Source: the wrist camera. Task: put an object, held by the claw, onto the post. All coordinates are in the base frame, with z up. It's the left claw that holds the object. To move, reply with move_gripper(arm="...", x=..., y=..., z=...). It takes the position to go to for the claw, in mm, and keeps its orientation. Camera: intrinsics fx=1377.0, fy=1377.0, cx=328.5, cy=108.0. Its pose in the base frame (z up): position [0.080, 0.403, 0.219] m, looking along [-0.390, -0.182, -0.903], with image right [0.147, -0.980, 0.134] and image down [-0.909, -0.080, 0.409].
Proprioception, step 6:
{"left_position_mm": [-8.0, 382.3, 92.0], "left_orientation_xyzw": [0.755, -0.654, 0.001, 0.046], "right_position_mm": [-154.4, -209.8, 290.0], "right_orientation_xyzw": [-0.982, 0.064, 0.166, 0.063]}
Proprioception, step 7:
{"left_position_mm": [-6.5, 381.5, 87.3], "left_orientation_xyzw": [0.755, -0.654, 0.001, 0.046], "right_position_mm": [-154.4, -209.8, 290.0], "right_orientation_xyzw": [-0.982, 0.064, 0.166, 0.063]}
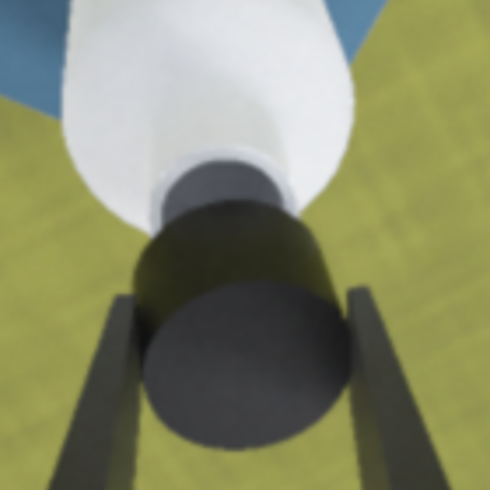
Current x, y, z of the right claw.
[-154.4, -209.8, 290.0]

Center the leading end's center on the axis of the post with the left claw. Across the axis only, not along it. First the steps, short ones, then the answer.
Now at [-6.5, 381.5, 87.3]
Move by [8.1, 1.6, 0.0]
x: -6.5 + 8.1 = 1.6
y: 381.5 + 1.6 = 383.1
z: 87.3 + 0.0 = 87.3
Answer: move_gripper(arm="left", x=1.6, y=383.1, z=87.3)
